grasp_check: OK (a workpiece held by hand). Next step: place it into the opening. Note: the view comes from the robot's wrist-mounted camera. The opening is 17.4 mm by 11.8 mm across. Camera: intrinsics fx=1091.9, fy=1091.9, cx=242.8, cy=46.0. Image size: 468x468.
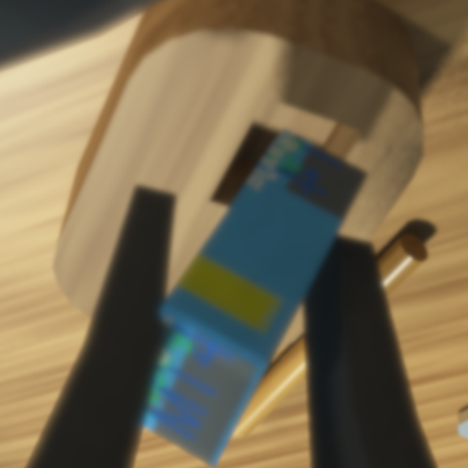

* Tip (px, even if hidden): (303, 199)
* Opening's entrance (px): (283, 167)
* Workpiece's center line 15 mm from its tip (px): (248, 290)
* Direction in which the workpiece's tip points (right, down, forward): [0.38, -0.45, 0.80]
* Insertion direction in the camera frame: [0.06, -0.60, 0.80]
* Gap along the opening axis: 9.8 mm
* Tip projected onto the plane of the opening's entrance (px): (304, 136)
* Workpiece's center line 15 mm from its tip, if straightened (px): (300, 313)
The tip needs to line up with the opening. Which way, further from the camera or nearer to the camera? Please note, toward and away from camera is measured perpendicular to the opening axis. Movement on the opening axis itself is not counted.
Further
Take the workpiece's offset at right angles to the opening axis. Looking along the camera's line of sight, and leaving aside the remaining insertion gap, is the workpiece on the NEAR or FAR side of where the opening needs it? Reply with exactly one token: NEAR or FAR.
NEAR
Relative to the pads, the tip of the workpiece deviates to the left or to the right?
Right
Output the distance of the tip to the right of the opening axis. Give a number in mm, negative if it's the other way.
2.3
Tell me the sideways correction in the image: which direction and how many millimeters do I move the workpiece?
Left, 2.3 mm
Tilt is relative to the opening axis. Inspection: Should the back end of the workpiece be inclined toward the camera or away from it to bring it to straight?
The back end should be inclined 7.4° away from the camera.
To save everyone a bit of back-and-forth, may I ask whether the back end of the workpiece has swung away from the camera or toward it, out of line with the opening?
Toward
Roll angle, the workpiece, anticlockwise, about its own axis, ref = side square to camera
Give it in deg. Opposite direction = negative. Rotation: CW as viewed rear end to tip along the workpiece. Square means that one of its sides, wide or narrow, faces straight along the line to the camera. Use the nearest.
4.3
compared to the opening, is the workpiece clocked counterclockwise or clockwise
counterclockwise
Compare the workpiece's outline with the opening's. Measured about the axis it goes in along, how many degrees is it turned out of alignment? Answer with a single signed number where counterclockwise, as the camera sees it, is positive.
+5.1 degrees
